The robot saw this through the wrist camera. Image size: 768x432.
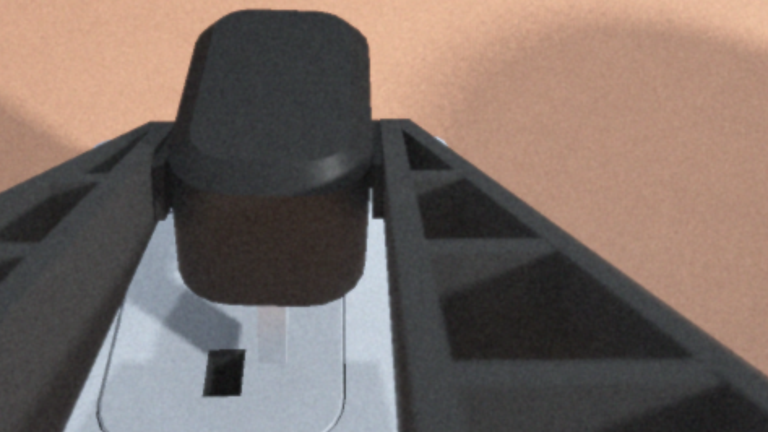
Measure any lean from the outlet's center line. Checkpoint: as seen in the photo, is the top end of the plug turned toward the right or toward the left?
right
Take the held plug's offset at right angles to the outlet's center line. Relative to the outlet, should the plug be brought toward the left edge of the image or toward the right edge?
It should be brought toward the left edge.
